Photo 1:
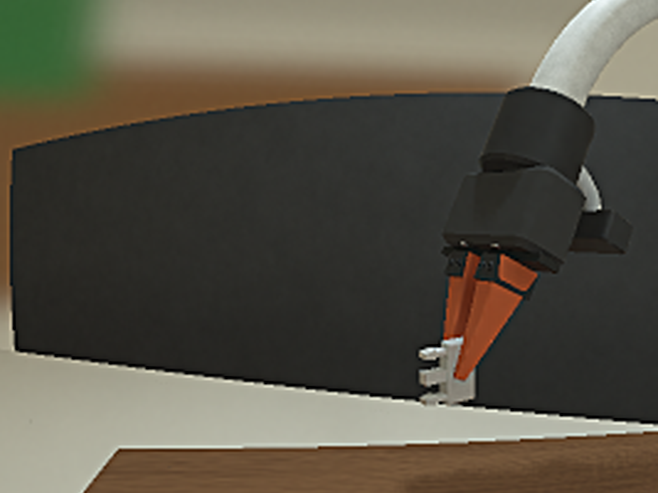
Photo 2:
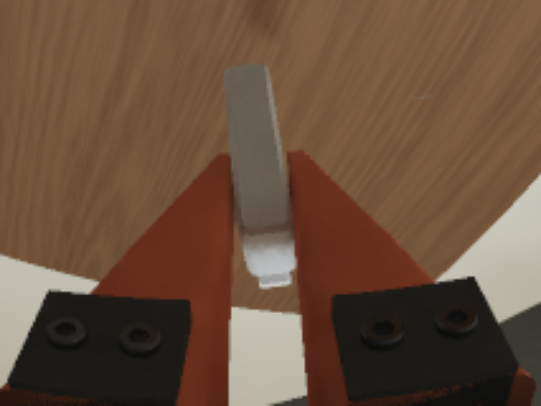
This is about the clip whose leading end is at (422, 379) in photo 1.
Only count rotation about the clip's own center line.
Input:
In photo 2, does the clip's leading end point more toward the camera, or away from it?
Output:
away
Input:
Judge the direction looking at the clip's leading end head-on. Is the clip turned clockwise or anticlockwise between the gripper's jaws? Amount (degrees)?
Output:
5 degrees clockwise
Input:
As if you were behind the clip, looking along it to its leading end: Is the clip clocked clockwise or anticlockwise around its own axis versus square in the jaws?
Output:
anticlockwise
